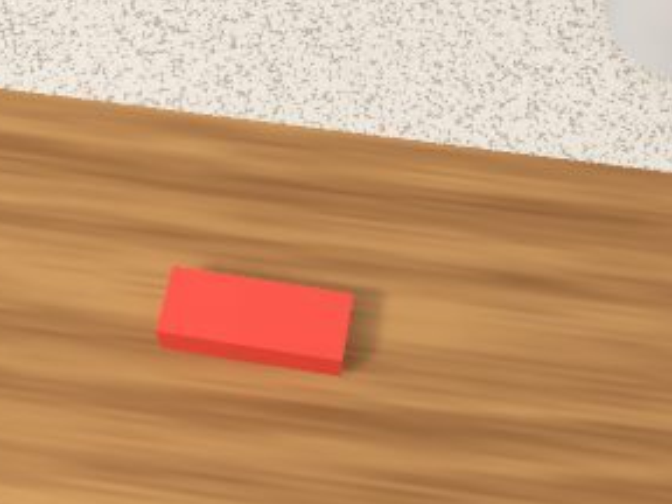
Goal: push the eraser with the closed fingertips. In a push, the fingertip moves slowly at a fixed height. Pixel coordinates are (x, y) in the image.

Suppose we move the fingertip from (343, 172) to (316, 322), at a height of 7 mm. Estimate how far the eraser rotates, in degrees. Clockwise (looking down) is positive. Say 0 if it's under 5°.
31
